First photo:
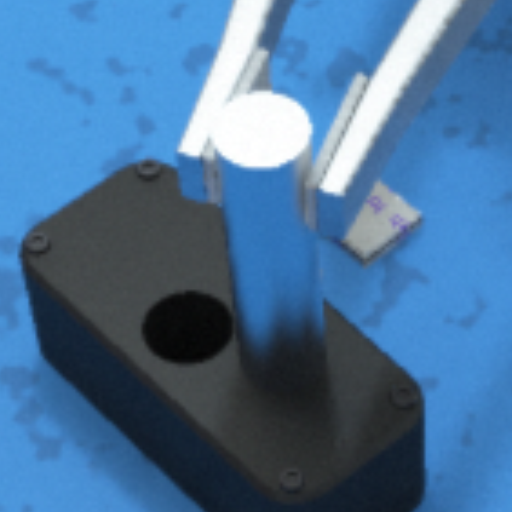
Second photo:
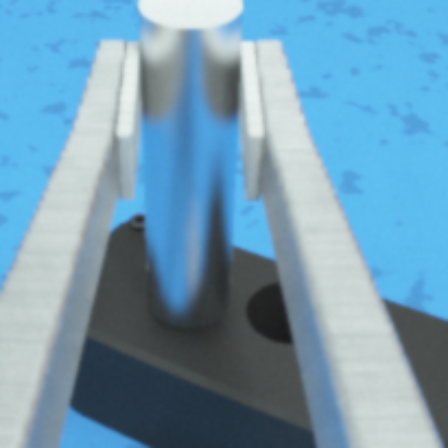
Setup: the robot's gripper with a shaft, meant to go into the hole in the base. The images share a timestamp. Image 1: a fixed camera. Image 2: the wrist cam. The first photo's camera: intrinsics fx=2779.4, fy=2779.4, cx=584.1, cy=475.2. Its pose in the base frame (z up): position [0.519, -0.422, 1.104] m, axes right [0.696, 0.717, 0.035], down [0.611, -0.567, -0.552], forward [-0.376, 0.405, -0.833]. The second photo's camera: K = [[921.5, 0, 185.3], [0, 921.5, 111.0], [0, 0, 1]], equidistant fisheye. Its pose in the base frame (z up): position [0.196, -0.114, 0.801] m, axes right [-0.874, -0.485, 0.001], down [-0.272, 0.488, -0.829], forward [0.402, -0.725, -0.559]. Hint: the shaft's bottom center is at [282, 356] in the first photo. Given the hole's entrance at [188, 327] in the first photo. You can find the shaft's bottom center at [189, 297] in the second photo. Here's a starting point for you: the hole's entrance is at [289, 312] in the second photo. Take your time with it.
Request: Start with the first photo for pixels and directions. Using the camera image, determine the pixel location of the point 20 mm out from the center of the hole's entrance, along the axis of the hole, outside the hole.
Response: [179, 265]
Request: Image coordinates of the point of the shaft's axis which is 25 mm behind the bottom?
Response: [275, 278]
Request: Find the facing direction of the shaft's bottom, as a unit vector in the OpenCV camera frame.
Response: [-0.03, 0.55, 0.83]
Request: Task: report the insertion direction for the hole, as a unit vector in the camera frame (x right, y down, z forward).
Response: [-0.03, 0.55, 0.83]
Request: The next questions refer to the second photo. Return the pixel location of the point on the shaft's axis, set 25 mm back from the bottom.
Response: [189, 204]
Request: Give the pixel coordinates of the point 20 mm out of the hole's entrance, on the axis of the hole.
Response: [297, 240]
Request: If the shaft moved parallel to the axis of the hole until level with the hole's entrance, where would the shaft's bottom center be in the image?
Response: [189, 305]
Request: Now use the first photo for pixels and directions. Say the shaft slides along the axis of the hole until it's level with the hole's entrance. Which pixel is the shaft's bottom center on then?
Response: [283, 363]
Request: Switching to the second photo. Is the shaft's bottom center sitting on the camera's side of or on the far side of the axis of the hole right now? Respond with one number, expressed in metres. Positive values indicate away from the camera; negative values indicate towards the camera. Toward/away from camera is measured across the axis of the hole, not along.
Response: 0.000
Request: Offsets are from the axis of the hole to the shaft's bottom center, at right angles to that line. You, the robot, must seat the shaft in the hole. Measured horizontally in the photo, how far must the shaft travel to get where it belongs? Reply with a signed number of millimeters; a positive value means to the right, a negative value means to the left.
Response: +21 mm
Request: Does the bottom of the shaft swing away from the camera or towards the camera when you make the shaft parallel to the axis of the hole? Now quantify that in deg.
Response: 0°
